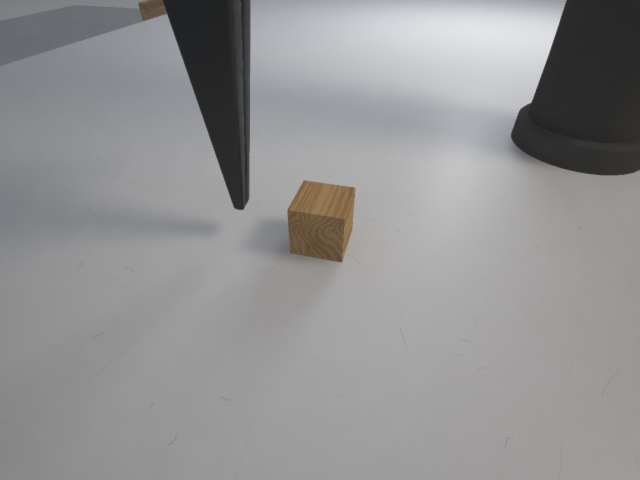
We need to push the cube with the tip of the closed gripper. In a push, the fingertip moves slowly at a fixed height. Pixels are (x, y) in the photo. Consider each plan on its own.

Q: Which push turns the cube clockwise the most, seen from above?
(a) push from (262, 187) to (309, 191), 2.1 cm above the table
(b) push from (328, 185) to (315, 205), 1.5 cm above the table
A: (a)

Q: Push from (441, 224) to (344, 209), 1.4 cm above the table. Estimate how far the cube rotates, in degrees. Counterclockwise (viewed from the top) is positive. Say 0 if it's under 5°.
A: 16

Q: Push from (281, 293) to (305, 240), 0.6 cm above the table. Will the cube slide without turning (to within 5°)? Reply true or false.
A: false

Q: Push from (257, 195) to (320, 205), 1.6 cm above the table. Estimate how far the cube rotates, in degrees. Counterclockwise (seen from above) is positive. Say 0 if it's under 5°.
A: -20

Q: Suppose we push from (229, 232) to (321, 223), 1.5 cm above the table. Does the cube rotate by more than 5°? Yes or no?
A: Yes

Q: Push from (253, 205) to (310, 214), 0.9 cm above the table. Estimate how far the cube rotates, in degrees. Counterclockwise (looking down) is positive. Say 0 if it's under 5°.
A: -10
